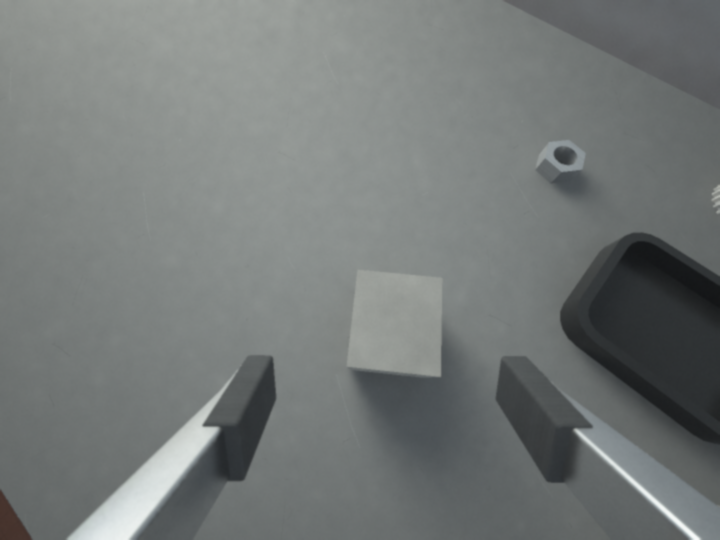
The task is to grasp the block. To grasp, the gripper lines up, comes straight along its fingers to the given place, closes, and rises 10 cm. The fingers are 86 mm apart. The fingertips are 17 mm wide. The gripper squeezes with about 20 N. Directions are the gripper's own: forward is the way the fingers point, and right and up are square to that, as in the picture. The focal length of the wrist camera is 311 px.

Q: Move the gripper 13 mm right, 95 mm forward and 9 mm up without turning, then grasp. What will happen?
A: It's held firmly, and lifts cleanly.

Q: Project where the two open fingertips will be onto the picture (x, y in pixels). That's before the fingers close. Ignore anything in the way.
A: (331, 281) and (458, 281)

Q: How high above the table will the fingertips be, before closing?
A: 40 mm

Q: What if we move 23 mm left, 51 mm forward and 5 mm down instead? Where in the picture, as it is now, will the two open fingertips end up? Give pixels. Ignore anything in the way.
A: (259, 329) and (415, 329)

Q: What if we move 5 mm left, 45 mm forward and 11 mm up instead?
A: (287, 307) and (453, 307)
